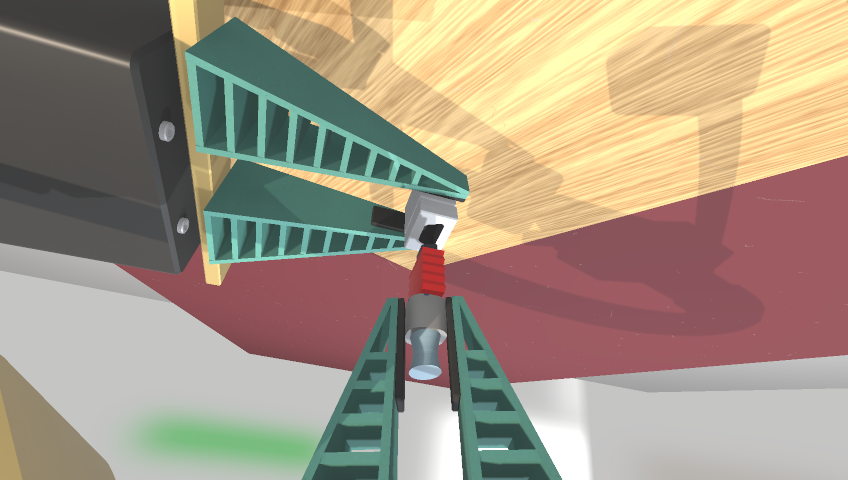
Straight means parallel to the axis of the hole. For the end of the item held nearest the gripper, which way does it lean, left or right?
left

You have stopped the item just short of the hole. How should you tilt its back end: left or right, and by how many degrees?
Right, 2°

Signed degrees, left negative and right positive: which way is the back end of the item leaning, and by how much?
-2°

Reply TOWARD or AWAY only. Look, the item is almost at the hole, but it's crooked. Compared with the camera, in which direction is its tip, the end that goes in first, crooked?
TOWARD

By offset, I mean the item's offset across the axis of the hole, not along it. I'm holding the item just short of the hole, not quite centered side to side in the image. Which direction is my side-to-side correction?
Rightward.

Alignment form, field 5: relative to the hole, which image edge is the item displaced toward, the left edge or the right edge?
Left edge

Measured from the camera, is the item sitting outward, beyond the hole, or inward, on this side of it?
Outward

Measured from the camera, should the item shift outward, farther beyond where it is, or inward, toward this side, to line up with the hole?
Inward

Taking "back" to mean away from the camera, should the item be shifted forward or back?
forward
